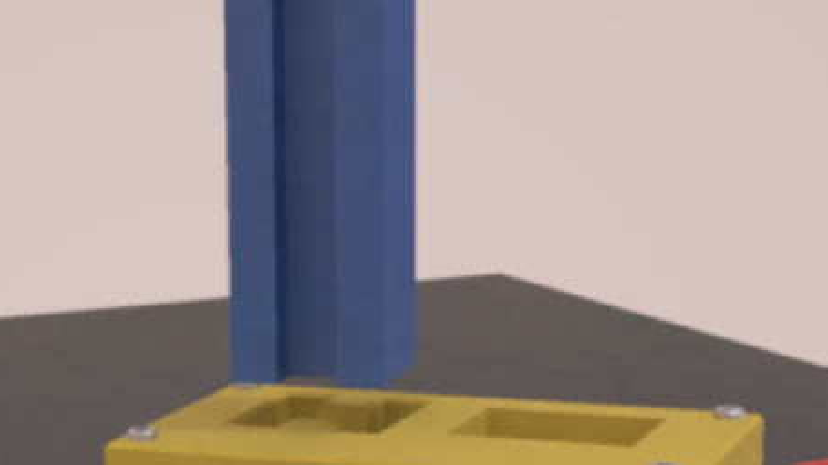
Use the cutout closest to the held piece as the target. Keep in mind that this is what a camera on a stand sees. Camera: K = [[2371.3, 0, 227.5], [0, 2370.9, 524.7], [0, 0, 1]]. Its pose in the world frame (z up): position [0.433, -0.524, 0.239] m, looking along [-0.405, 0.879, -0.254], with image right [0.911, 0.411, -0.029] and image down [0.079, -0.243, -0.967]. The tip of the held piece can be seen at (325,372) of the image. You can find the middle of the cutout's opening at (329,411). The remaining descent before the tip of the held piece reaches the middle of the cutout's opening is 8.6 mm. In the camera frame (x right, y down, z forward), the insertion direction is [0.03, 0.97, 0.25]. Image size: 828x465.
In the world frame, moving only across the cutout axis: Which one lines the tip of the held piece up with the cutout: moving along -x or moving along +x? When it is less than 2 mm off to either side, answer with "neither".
neither
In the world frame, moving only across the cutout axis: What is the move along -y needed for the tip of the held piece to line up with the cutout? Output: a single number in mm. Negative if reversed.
-3
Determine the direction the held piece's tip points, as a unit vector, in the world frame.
[0.00, -0.02, -1.00]
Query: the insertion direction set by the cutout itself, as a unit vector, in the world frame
[0.00, 0.00, -1.00]
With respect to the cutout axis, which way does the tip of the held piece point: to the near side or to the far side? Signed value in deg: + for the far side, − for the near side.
-1
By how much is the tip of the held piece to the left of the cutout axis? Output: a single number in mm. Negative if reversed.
1
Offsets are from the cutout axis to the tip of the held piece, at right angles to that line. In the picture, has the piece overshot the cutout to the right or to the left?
It has overshot to the left.
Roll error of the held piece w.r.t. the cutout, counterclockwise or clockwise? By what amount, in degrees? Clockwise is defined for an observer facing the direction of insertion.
9 degrees counterclockwise
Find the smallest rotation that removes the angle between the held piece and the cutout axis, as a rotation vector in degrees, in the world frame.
[1, 0, 0]
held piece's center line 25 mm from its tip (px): (324,246)
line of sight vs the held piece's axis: 80 degrees
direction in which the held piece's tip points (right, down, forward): [0.02, 0.97, 0.24]
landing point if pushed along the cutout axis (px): (326,414)
